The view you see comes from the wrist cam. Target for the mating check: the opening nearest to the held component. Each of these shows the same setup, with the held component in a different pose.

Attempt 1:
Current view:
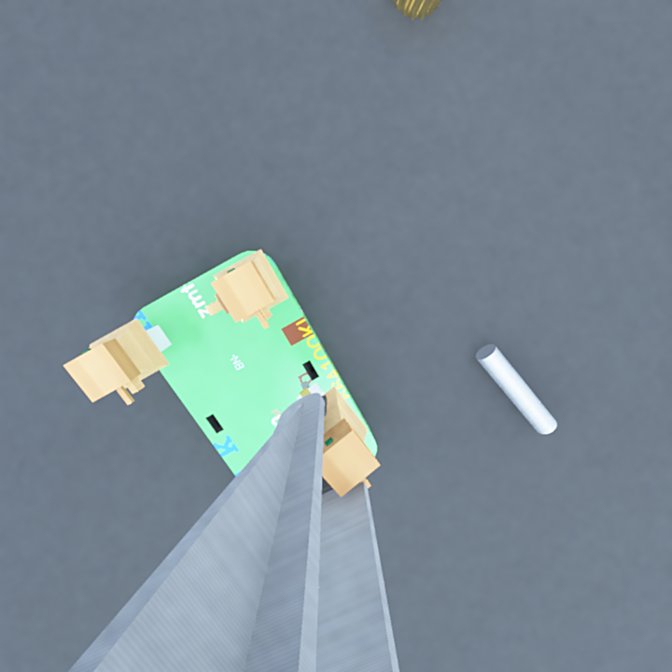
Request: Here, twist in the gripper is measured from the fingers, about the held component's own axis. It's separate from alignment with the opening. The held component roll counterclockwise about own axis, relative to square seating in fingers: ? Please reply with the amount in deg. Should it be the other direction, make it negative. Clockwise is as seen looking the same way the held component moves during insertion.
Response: 8
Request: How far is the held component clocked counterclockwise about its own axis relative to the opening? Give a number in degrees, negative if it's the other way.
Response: 7
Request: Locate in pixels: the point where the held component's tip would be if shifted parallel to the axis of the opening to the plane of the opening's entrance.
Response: [307, 376]

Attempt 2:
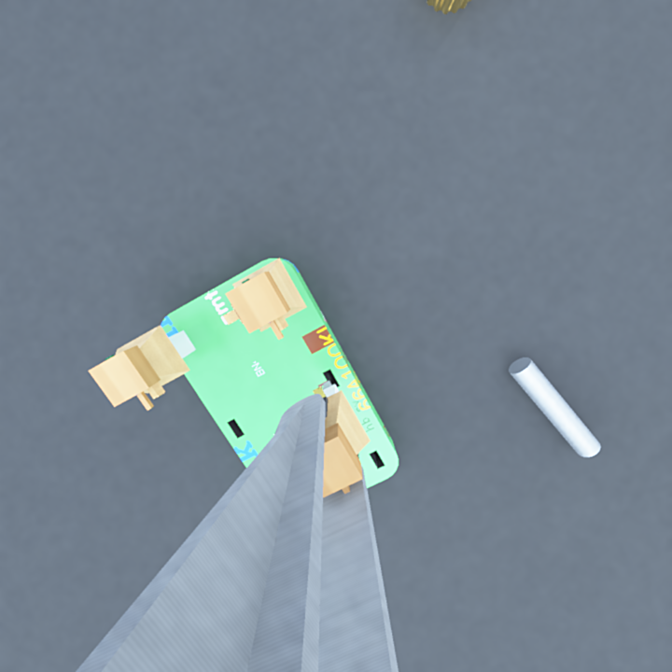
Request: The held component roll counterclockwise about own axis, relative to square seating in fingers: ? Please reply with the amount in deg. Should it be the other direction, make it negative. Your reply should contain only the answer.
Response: 0
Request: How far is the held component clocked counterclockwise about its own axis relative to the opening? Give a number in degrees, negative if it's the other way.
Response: 0
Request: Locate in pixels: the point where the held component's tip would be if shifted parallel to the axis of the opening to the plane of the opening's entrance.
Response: [331, 379]

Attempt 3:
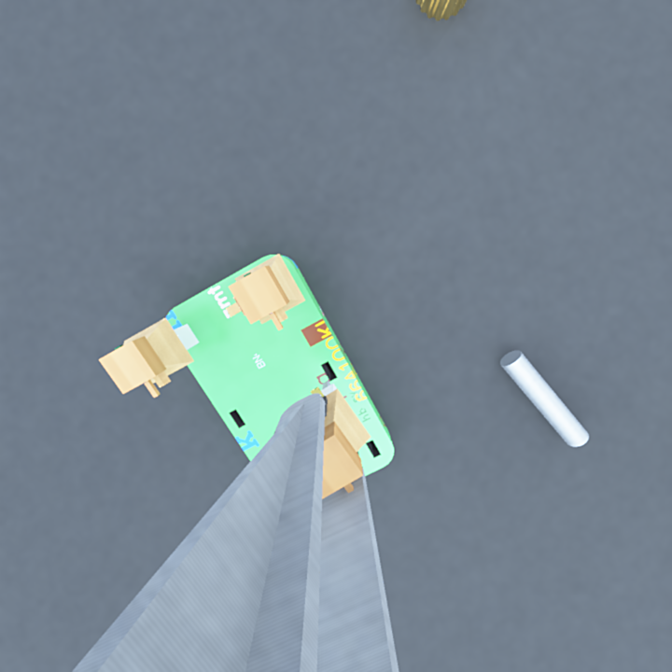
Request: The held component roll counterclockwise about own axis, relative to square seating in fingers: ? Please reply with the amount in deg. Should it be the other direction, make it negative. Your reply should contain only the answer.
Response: 5
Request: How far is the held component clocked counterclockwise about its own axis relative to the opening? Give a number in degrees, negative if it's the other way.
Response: 5
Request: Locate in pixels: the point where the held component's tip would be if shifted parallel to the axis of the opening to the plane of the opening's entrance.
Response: [331, 374]

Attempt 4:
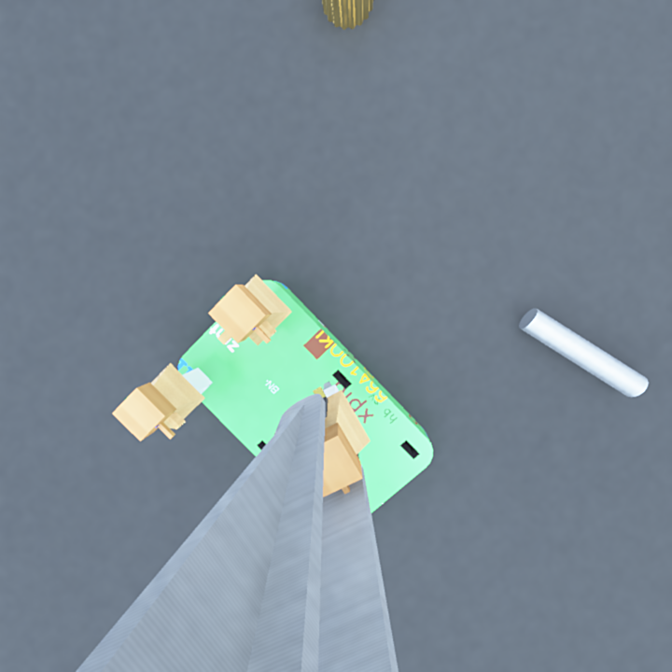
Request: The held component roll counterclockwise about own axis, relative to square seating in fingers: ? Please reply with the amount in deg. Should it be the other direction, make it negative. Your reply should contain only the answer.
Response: 0
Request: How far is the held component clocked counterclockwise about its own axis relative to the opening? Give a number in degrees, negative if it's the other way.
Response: -16
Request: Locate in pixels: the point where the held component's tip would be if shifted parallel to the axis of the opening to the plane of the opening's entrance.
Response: [334, 380]

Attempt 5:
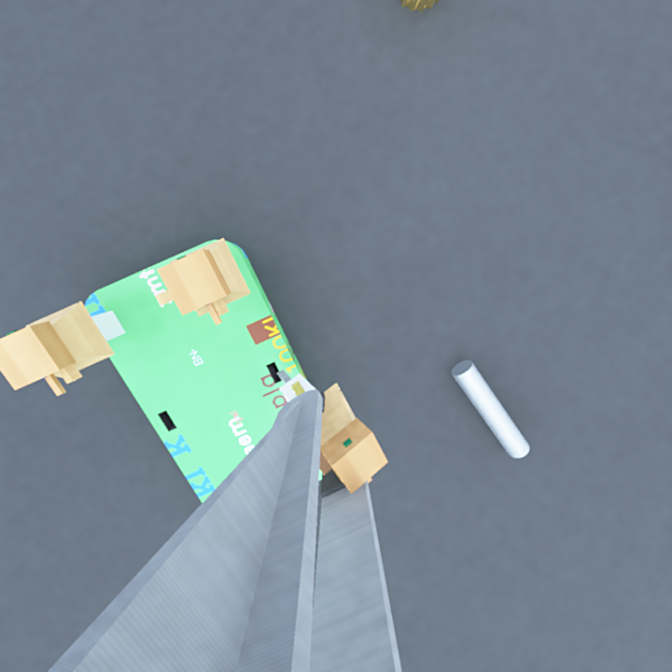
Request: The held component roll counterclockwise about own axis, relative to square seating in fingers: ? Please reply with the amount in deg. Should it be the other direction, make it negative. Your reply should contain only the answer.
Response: 4
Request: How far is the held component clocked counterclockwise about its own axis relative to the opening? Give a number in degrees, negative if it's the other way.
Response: 5
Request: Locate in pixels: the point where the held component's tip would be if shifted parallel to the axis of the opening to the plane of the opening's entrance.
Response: [285, 369]

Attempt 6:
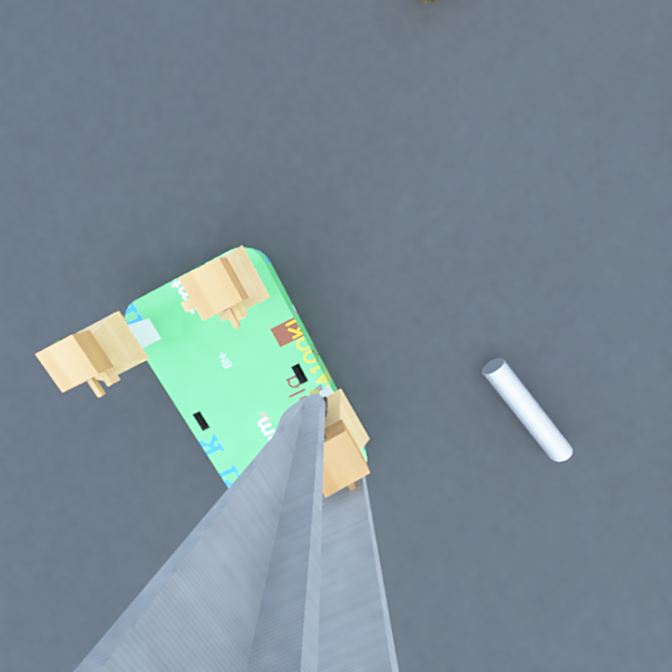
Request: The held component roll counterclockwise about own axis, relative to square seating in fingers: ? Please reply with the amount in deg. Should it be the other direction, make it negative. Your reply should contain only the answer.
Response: 0
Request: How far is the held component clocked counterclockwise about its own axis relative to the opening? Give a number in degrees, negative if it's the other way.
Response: 2
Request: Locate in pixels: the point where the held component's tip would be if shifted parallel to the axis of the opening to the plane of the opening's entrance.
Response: [323, 385]

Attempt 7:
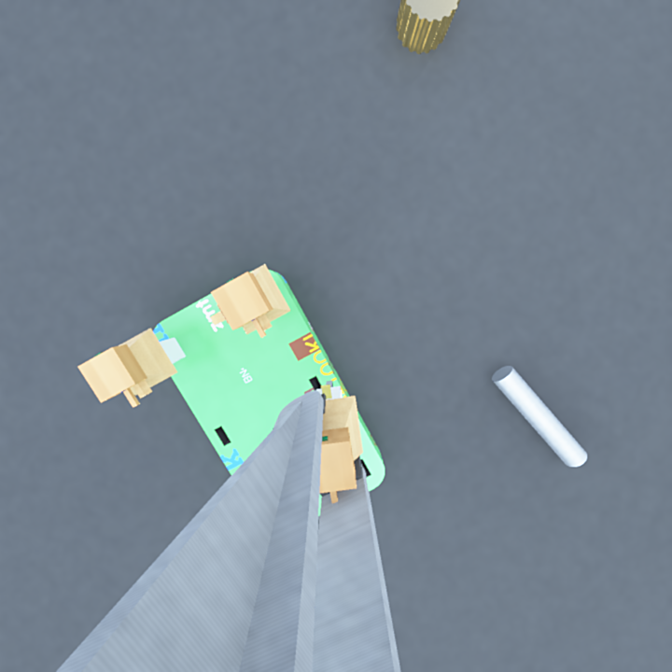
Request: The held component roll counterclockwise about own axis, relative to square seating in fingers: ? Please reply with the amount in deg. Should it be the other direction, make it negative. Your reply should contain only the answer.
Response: -20
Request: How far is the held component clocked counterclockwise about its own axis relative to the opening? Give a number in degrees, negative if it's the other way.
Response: -20
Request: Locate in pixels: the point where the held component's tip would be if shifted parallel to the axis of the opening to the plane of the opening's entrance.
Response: [331, 380]

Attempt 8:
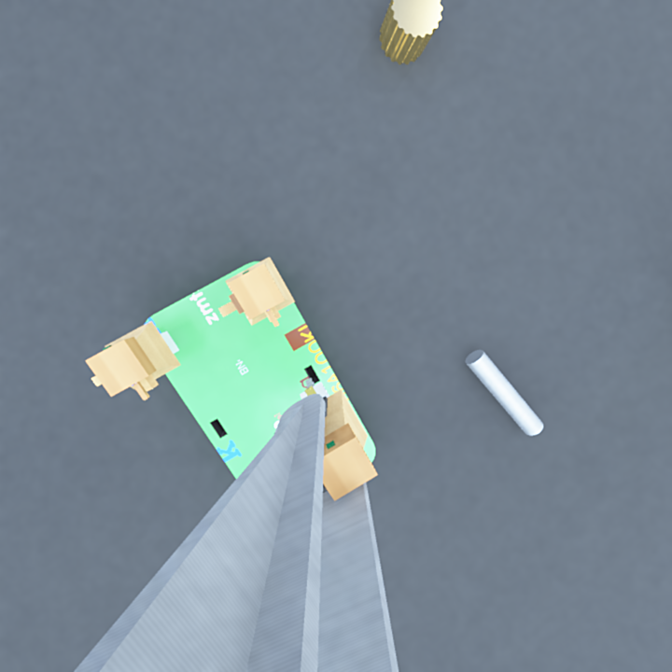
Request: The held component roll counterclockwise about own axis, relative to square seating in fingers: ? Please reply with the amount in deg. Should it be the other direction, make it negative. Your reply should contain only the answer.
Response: 0
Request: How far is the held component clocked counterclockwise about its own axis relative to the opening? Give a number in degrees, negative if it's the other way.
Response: 0
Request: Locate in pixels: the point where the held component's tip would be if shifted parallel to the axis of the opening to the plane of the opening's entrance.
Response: [307, 373]
